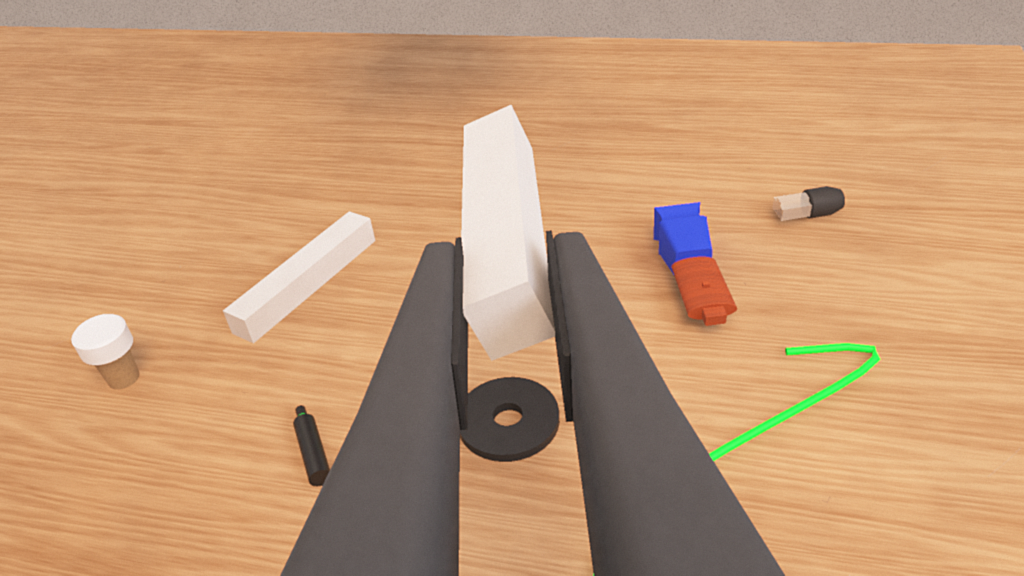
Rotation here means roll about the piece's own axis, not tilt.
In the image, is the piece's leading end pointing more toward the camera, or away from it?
away
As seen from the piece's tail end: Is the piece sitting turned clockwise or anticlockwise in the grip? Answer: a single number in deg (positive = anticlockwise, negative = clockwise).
21
